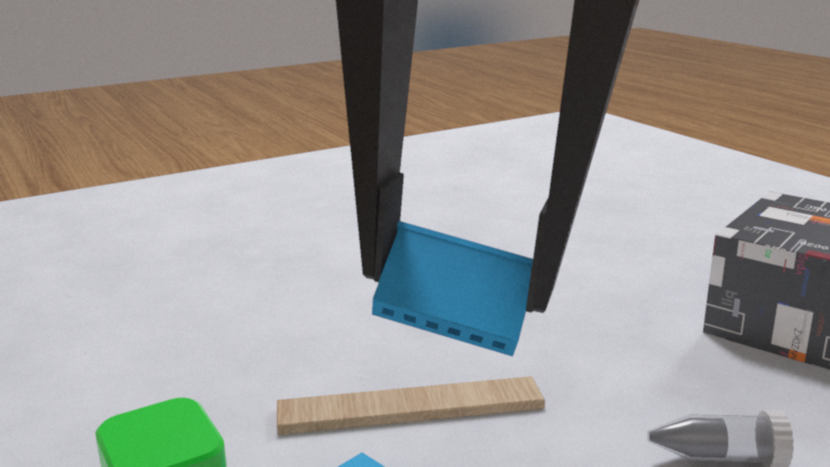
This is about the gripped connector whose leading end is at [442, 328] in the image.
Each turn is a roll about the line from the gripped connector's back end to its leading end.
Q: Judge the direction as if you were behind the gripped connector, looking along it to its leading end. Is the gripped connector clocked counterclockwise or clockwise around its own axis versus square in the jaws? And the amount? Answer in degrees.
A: 10° counterclockwise
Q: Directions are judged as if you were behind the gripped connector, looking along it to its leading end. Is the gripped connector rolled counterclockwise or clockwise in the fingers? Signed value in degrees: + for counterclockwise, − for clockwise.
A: 10
